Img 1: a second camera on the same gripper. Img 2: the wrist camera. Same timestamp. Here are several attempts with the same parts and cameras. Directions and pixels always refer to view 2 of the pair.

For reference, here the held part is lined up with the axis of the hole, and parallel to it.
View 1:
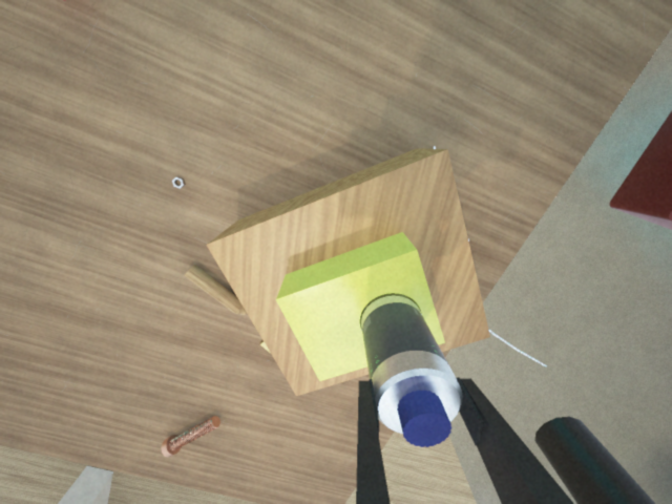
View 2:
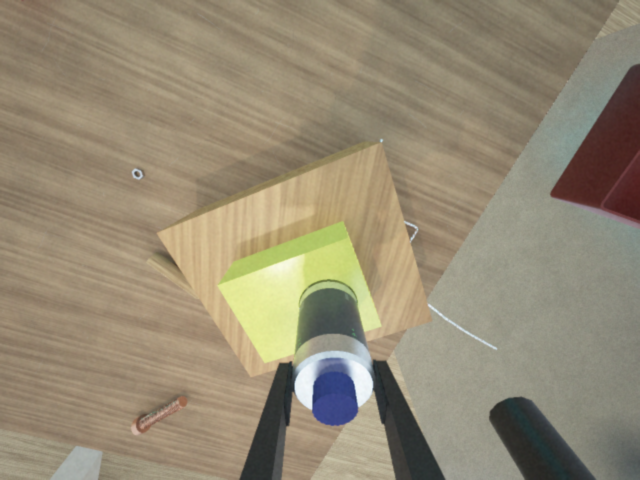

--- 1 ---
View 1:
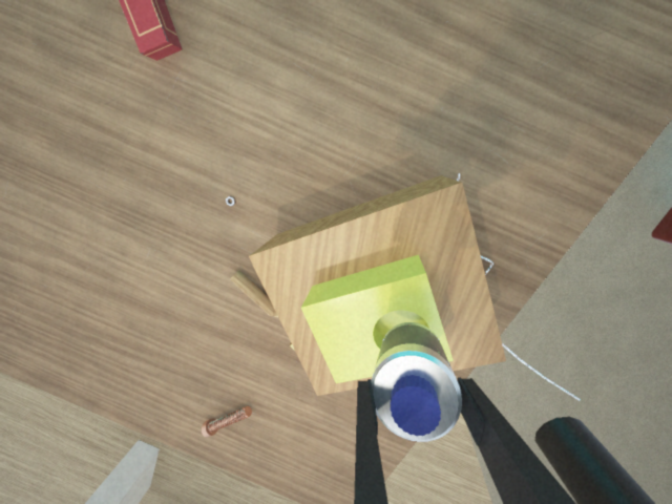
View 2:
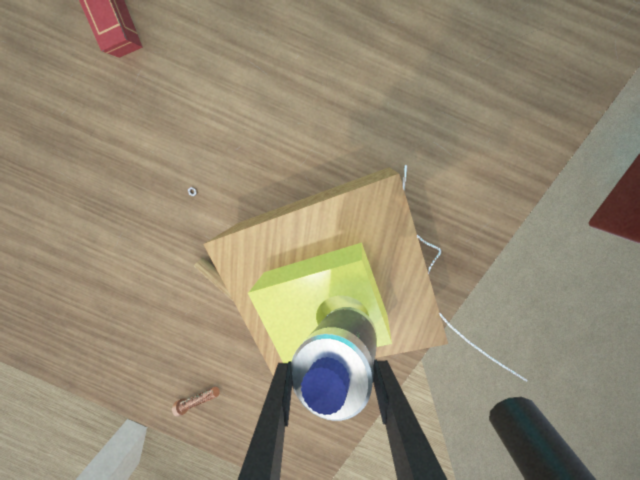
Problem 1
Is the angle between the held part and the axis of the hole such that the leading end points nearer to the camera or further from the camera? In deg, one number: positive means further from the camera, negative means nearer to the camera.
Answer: 21

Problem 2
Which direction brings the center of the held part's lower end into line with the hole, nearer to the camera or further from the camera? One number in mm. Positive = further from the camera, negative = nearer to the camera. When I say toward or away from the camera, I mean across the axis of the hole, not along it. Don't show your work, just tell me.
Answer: 0.3

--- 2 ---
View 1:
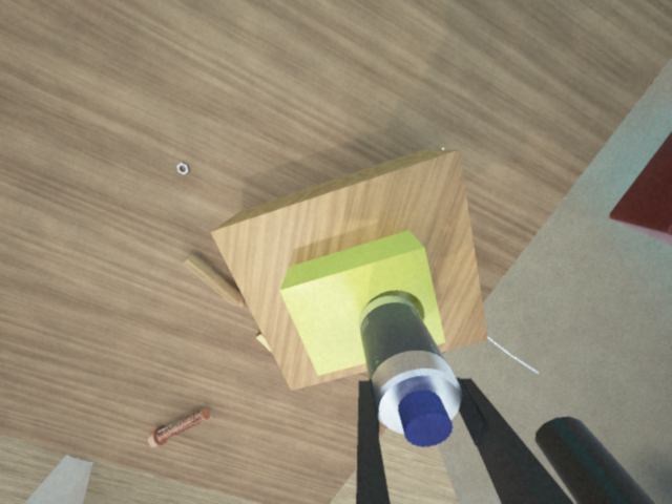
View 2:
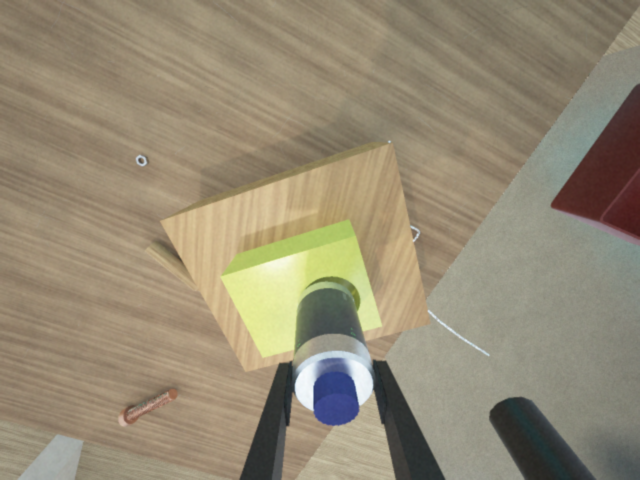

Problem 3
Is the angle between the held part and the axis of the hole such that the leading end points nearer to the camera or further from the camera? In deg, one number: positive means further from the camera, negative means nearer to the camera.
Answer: 0

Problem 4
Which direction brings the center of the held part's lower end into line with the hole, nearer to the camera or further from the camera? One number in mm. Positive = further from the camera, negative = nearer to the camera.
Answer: -1.8

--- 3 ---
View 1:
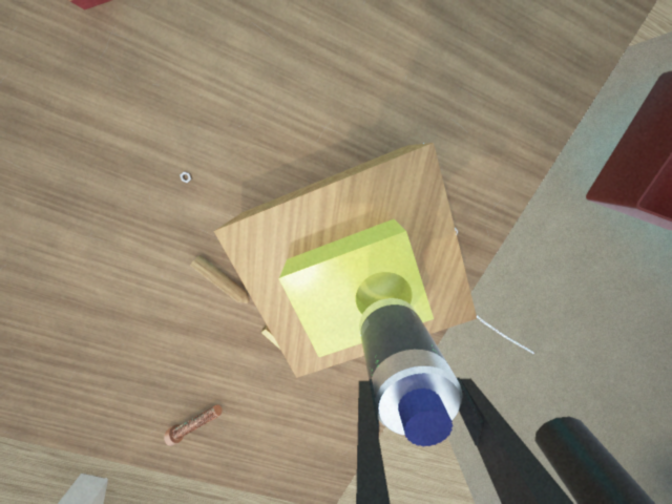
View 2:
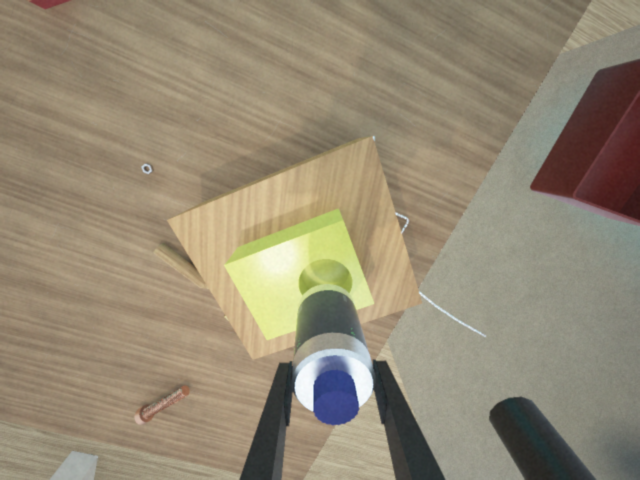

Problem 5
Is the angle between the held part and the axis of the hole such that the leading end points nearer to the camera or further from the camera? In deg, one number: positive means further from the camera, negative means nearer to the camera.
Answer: 1

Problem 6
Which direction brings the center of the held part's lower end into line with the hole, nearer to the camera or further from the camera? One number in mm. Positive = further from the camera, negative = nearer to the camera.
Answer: -8.5

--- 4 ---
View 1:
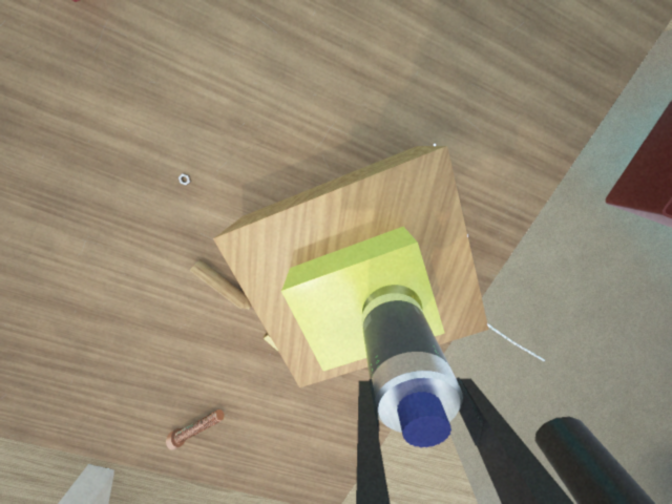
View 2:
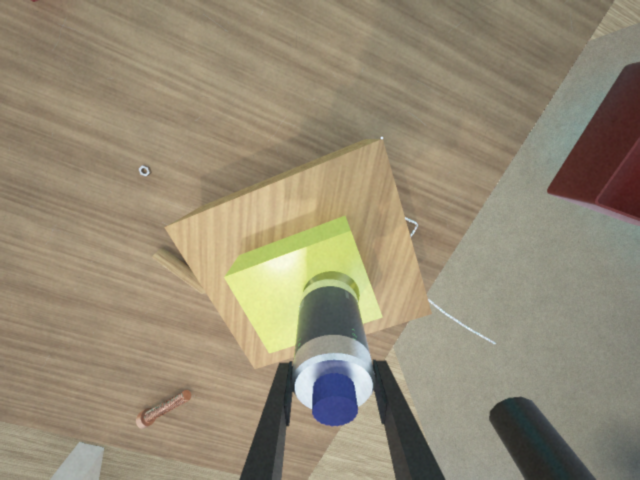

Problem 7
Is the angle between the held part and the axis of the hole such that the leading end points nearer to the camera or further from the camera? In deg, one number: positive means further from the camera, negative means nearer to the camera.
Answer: -3

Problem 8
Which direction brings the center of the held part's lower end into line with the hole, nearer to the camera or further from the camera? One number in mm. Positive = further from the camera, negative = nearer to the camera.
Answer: 0.6
